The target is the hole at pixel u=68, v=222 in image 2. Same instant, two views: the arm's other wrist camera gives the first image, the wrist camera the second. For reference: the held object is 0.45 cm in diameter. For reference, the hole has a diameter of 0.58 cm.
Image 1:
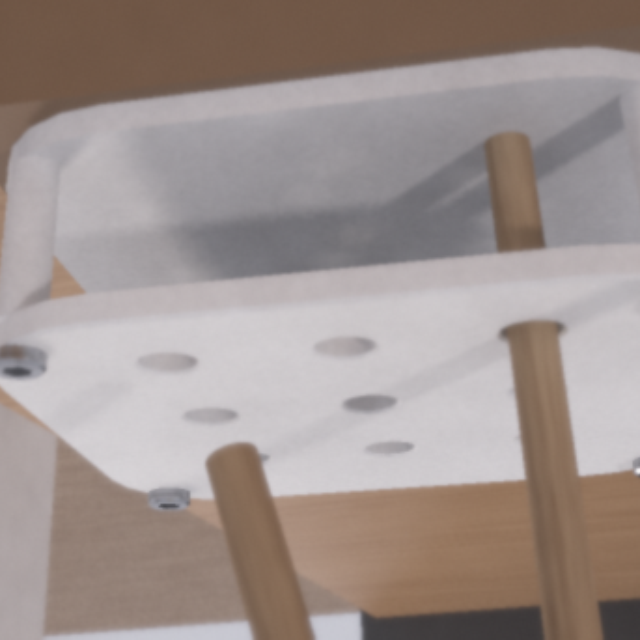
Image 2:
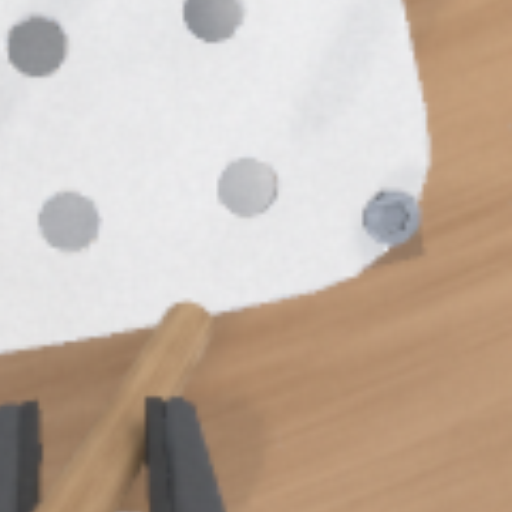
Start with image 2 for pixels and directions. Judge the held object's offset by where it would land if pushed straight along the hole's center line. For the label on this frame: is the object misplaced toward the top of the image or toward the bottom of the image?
Bottom
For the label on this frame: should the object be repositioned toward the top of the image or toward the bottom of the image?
Top
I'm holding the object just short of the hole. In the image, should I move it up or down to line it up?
up
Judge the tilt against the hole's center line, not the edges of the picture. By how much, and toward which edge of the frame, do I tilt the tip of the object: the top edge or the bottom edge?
13° toward the bottom edge
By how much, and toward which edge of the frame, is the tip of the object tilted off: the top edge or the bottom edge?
13° toward the top edge
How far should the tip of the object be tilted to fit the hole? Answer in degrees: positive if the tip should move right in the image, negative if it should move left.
-15°
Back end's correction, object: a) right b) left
a
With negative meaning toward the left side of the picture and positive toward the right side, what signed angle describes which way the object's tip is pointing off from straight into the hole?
+15°
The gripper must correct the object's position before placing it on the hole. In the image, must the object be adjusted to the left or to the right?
To the left
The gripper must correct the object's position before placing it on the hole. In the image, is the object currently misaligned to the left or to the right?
To the right
